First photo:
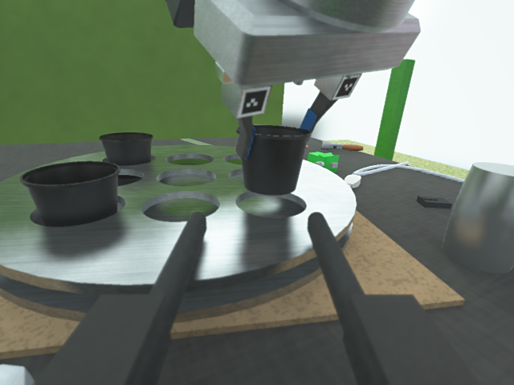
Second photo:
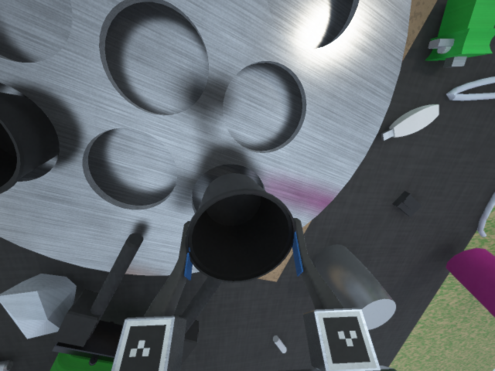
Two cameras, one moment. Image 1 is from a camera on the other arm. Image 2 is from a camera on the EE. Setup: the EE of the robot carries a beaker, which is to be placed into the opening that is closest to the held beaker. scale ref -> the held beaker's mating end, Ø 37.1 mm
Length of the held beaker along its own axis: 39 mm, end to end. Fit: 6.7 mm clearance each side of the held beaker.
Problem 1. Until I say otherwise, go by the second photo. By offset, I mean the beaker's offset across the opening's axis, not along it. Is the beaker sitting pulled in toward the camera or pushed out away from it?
Pulled in toward the camera, 4.0 mm.

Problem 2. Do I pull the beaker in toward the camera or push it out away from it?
Push it out away from the camera, 4.0 mm.

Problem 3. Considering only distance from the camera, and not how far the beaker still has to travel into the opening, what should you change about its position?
Move it farther from the camera

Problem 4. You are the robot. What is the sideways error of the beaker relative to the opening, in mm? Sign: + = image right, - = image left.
+2.0 mm
